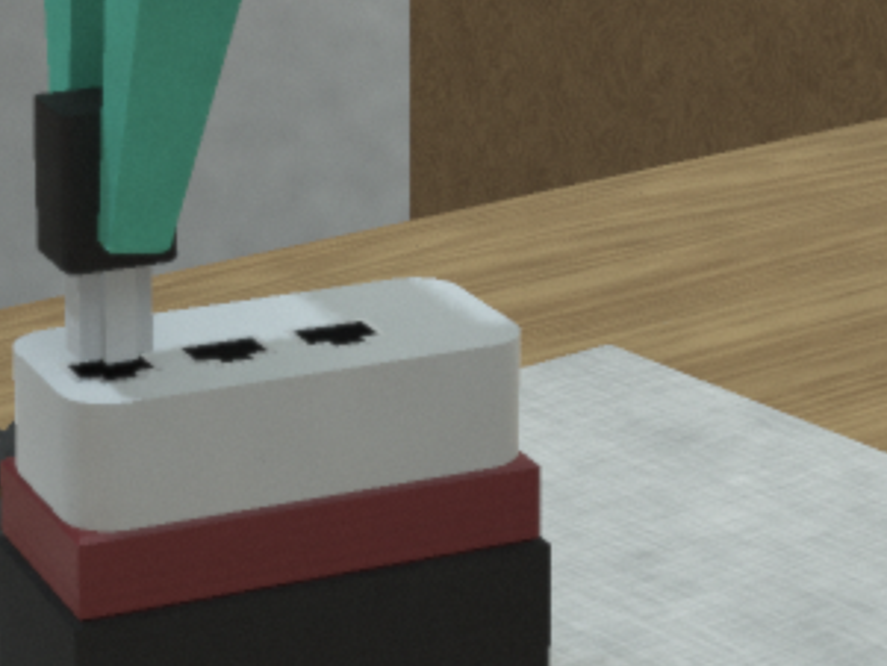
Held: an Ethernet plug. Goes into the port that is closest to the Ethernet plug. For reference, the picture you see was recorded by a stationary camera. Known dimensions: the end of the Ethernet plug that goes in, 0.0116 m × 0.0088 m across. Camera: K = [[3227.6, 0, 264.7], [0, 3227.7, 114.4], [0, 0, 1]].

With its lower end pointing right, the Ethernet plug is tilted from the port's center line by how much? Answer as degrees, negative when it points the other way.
0
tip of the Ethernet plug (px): x=109, y=351
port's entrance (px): x=110, y=366
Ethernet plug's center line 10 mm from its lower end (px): x=108, y=288
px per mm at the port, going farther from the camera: 2.3
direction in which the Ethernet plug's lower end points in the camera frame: [0.01, 0.96, 0.27]
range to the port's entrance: 49.1 cm
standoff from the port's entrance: 2.6 mm
